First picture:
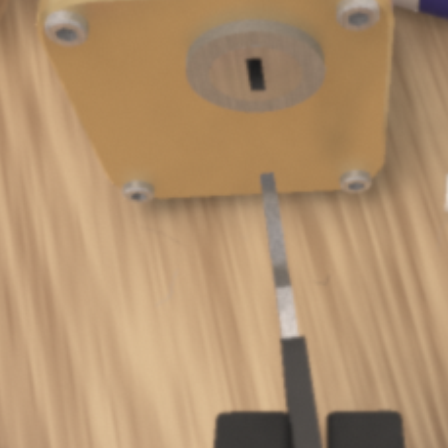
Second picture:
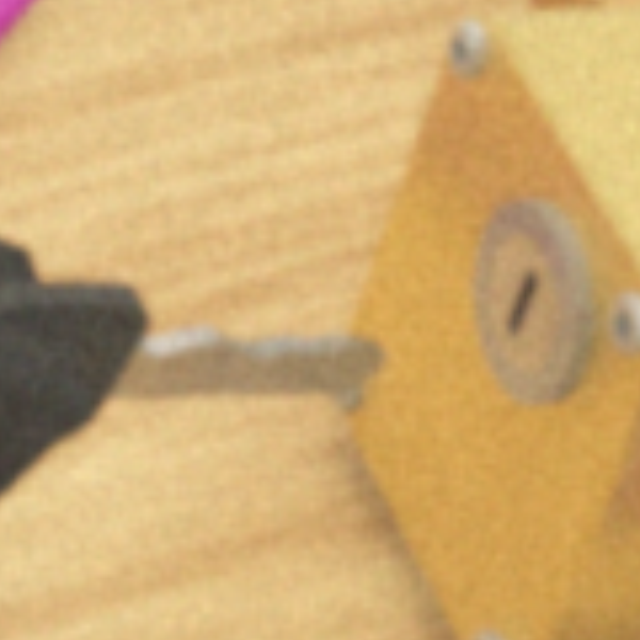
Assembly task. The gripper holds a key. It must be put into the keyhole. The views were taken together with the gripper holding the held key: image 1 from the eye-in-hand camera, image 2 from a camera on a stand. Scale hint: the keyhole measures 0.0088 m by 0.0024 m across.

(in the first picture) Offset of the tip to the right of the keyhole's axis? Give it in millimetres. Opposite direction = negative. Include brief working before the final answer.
Tip at (267, 178), keyhole at (255, 74)
Gap along the axis ≈ 15.4 mm
Pushed straight in, it lands at (265, 93)
Its miss has a component of 9.4 px right
Scale that way ≈ 6.36 px/mm
Offset = 9.4 / 6.36 = 1.5 mm
Final answer: 1.5
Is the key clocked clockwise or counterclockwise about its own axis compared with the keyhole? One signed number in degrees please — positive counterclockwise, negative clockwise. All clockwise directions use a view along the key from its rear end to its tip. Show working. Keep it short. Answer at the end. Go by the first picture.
Across its tip, its midline runs from (260, 179) to (274, 177)
Matched to the keyhole, that would run from (260, 179) to (273, 177)
So it's rolled about 2° clockwise
Final answer: -2
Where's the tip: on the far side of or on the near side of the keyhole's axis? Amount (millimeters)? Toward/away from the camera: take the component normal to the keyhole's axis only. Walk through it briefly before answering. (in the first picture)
The first picture: tip at (267, 178), keyhole at (255, 74)
The second picture: tip at (378, 359), keyhole at (522, 303)
Let g be the gap along the axis, d the offset away from the first picture's camera, and s the offset to the right in the first picture
s ≈ 1.5 mm
In the first picture it looks 15.6 mm out along the axis: 0.82 g + 0.57 d = 15.6
In the second picture it looks 4.4 mm across the axis (down is positive): 0.63 d + 0.78 s = 4.4
Solving: g = 15.5 mm, d = 5.1 mm
Final answer: far side, 5.1 mm
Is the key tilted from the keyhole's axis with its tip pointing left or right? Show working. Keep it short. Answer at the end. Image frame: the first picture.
Tip at (267, 178)
30 mm back along its center line: (291, 345)
If it were straight, that would be at (270, 366)
The difference has a component of 20.3 px right
At about 7.23 px/mm, that's 20.3 / 7.23 = 2.8 mm
Its rear end leans asin(2.8 / 30) = 5° that way, so its tip points left
Final answer: left
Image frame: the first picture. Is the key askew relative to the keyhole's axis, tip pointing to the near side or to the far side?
far side
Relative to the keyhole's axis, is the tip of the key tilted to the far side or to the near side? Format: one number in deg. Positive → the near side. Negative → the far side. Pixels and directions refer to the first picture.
-13
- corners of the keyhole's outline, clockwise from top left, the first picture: (245, 58), (261, 57), (266, 90), (250, 91)
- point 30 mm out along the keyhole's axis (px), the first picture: (258, 251)
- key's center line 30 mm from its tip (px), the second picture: (141, 363)
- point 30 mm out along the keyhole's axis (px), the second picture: (257, 328)
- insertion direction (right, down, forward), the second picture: [0.96, -0.09, 0.26]
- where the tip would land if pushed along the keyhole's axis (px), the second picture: (512, 346)
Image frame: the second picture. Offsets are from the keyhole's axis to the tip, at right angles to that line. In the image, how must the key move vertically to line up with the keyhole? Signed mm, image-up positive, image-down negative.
+4.3 mm
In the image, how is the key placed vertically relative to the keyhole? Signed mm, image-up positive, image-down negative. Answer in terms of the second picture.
-4.3 mm
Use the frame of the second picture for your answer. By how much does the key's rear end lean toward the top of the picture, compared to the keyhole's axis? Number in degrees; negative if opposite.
4
